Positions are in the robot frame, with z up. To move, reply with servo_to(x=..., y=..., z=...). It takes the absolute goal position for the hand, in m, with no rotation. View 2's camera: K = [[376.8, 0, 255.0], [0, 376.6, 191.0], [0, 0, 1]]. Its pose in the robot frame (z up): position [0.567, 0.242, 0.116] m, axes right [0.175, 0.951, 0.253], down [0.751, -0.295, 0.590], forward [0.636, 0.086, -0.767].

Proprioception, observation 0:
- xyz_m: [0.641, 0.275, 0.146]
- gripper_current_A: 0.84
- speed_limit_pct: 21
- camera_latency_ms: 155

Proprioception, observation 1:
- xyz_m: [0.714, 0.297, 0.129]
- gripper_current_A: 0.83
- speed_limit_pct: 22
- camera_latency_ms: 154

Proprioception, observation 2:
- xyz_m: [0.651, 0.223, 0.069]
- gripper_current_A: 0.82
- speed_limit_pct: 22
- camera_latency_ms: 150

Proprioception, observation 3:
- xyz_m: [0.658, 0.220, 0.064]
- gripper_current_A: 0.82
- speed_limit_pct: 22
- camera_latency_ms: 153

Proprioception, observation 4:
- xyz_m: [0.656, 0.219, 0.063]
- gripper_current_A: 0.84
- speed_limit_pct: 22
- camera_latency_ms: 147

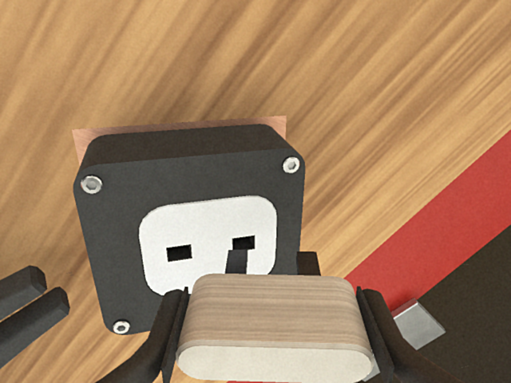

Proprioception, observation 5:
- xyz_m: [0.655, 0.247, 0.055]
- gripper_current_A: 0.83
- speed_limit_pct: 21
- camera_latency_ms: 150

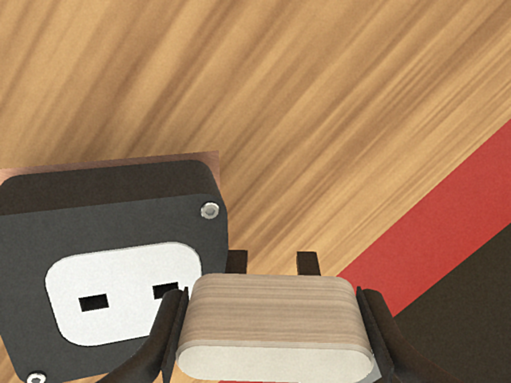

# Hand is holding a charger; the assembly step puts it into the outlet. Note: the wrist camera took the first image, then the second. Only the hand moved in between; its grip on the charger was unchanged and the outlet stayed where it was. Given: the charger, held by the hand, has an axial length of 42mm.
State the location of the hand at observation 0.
[0.641, 0.275, 0.146]
